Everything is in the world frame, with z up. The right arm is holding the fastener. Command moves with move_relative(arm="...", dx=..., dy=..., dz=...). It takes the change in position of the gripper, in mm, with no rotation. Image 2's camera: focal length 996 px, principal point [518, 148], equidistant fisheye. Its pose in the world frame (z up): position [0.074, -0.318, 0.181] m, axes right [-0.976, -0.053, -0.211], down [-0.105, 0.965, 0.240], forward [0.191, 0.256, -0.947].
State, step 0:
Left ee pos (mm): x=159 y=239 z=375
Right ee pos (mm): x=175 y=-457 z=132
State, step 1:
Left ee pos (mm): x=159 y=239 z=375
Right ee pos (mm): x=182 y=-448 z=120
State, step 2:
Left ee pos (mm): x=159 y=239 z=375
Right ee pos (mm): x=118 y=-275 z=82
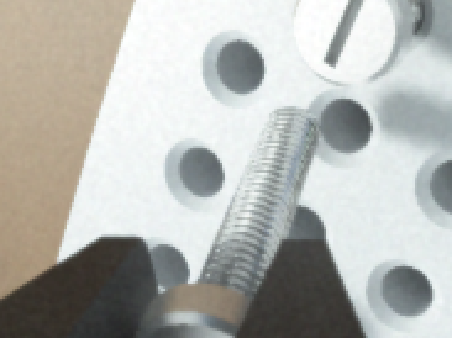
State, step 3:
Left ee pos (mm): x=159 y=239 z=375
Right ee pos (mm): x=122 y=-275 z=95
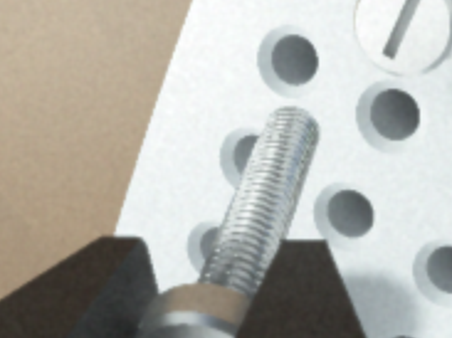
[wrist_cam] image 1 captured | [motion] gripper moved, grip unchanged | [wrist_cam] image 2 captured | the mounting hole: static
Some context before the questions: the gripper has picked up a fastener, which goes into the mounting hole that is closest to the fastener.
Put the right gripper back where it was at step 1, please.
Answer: move_relative(arm="right", dx=60, dy=-173, dz=25)
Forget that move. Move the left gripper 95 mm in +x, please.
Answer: move_relative(arm="left", dx=95, dy=0, dz=0)
